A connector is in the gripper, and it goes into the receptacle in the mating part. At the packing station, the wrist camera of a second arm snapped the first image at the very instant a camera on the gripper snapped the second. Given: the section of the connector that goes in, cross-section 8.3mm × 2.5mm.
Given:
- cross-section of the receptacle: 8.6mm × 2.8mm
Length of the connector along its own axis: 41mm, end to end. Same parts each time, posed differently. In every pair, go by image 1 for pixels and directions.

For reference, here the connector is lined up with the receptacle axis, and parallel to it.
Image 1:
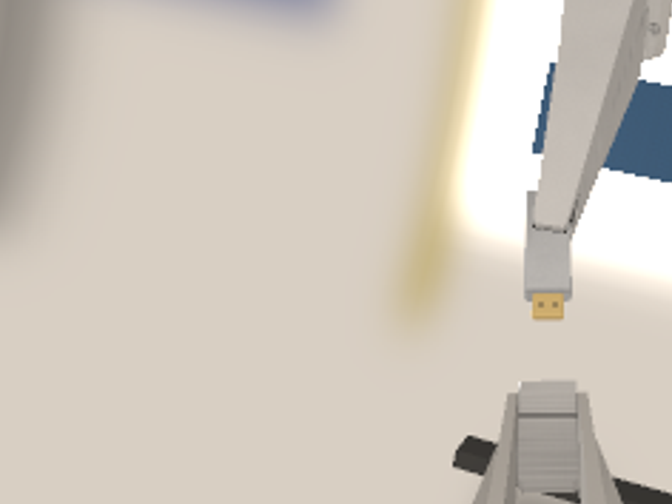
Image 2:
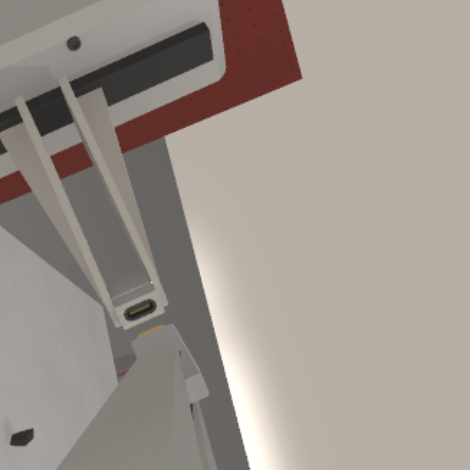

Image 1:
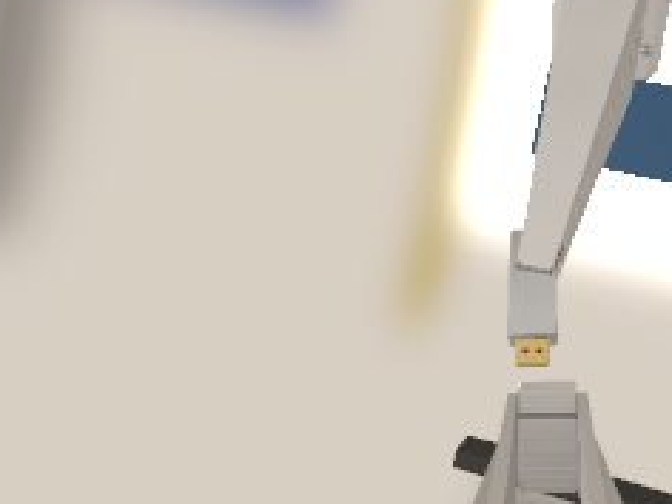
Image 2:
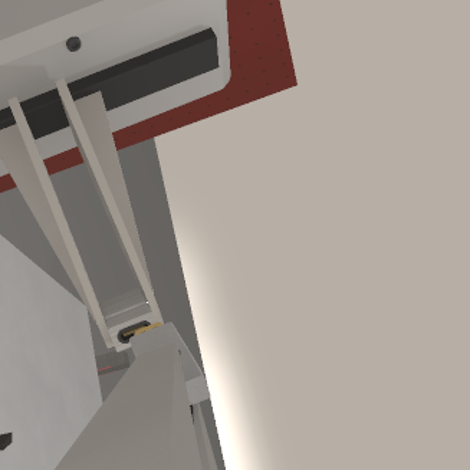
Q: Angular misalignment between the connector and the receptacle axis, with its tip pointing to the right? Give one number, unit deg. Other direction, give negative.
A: 1
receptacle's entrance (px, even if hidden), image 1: (548, 388)
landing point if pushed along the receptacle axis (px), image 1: (532, 385)

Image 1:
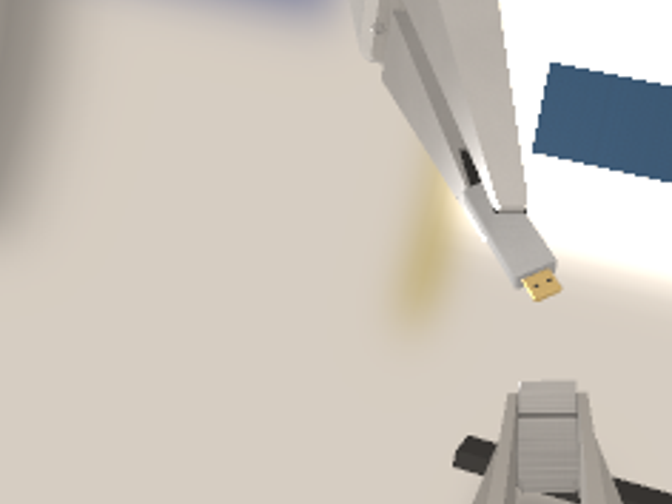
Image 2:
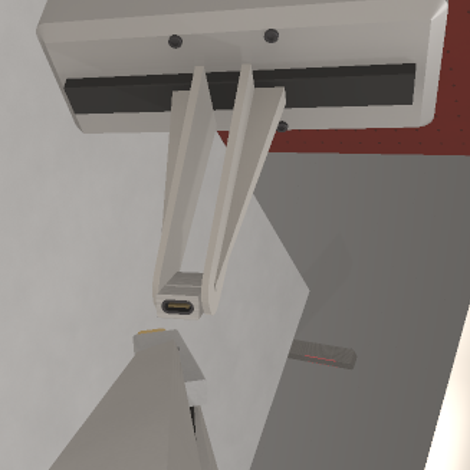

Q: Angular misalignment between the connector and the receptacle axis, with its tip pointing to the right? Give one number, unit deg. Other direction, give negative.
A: 28
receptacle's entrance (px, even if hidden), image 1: (548, 388)
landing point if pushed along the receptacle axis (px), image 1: (548, 385)
